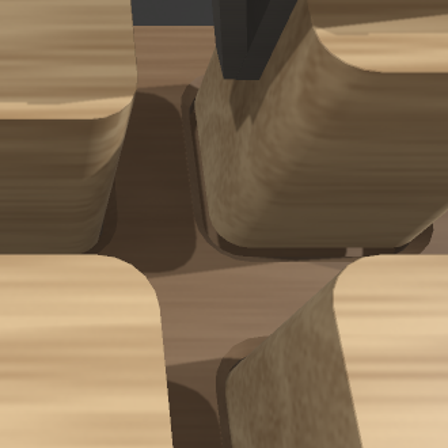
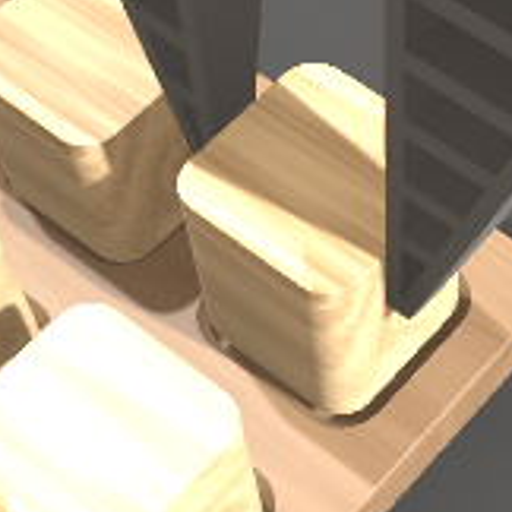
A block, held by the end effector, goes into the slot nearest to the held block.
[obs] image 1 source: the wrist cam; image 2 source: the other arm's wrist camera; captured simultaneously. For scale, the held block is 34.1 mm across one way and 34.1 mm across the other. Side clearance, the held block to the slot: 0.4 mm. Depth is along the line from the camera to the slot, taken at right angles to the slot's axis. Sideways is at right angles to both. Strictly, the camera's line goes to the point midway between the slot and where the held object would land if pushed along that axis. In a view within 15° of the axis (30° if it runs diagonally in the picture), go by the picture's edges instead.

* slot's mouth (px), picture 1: (301, 160)
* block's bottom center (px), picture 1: (301, 159)
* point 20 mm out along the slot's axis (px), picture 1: (363, 71)
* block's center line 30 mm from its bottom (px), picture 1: (406, 10)
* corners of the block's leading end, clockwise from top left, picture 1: (190, 80), (380, 80), (426, 248), (213, 248)
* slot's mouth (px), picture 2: (334, 305)
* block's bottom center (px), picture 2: (334, 305)
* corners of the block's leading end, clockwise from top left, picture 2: (195, 317), (323, 192), (471, 292), (345, 427)
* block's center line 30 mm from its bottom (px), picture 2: (323, 202)
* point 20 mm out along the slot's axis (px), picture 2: (327, 240)
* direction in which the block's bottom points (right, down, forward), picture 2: [0.00, 0.46, 0.89]
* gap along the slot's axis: 0 mm
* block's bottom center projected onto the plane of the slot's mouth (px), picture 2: (334, 305)
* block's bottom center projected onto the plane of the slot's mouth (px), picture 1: (301, 160)

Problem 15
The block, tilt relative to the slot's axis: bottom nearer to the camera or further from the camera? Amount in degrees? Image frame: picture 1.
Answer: 0°

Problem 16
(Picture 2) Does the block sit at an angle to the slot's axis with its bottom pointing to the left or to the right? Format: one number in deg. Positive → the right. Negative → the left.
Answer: 0
